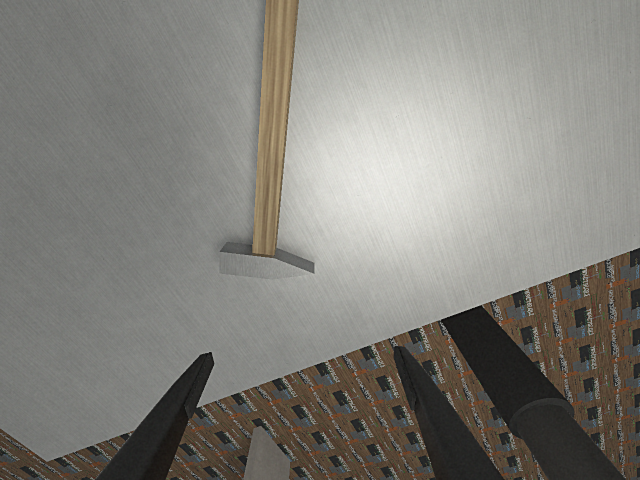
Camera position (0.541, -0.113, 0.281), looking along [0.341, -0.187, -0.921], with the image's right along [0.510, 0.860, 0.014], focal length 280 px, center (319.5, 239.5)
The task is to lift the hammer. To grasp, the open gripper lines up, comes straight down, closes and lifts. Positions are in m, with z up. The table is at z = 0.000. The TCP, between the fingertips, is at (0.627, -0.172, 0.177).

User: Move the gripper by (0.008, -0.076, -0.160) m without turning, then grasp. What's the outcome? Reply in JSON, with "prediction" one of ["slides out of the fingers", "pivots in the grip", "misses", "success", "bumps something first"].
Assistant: {"prediction": "bumps something first"}
